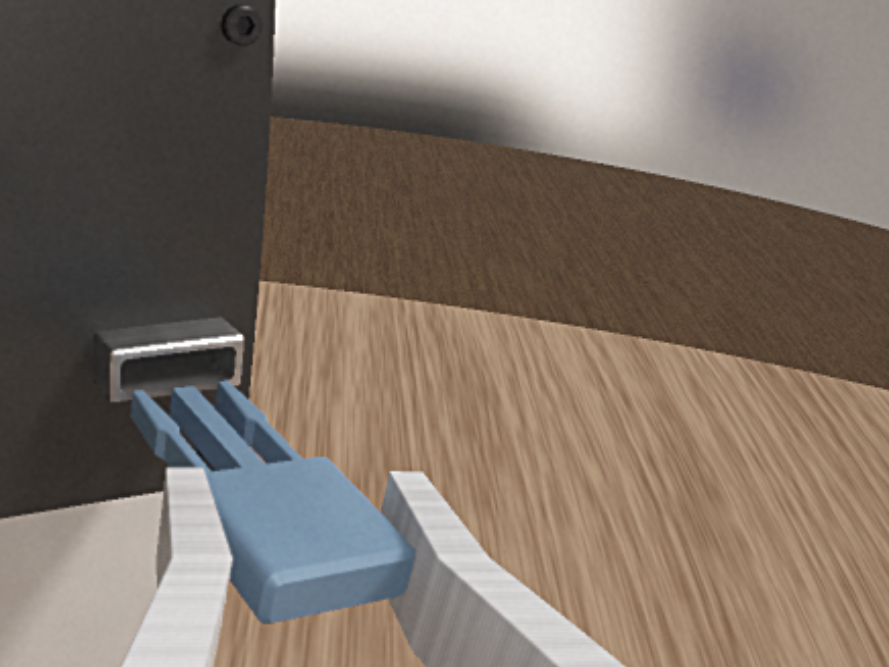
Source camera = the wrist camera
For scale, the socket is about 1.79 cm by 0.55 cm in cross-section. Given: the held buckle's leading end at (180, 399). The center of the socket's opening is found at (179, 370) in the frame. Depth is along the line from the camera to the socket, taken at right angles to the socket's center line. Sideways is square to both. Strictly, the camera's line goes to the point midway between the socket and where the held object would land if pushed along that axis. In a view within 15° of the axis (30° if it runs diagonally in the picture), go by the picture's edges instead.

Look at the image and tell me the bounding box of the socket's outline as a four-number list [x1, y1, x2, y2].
[120, 347, 235, 393]

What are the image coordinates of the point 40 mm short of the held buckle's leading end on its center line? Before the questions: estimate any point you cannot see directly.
(319, 561)

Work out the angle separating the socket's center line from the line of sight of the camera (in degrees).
35°

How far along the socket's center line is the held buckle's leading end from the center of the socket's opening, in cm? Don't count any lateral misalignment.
0.04 cm

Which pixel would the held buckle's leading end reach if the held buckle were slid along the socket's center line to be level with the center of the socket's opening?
(179, 398)

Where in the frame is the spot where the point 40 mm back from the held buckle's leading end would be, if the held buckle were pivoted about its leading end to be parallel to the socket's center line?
(314, 553)

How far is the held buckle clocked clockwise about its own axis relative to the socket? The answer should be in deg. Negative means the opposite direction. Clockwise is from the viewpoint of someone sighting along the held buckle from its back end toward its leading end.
+2

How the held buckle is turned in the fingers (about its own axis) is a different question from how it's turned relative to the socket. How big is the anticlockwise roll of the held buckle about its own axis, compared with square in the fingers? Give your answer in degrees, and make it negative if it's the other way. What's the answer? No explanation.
0

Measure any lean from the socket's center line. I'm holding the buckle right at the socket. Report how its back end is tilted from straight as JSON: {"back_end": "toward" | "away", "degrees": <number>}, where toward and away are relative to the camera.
{"back_end": "away", "degrees": 2}

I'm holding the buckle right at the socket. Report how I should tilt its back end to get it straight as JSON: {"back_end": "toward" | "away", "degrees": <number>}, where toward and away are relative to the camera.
{"back_end": "toward", "degrees": 2}

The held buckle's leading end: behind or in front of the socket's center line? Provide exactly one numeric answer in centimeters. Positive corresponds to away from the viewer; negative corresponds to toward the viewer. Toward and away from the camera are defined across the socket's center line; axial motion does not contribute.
+0.36
